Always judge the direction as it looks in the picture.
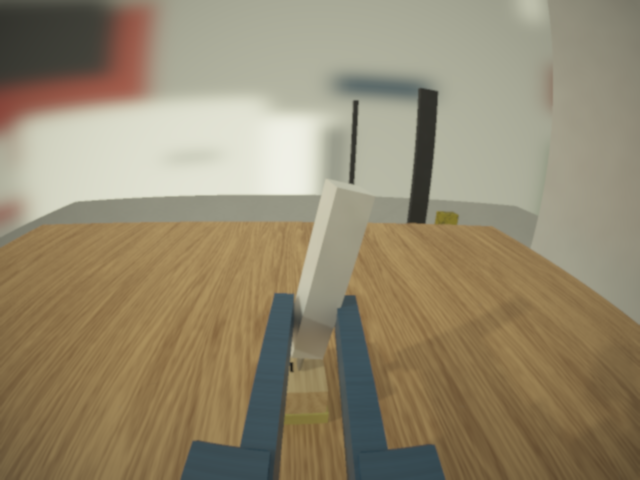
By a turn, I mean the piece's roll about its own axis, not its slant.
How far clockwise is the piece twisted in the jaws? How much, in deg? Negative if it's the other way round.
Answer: -11
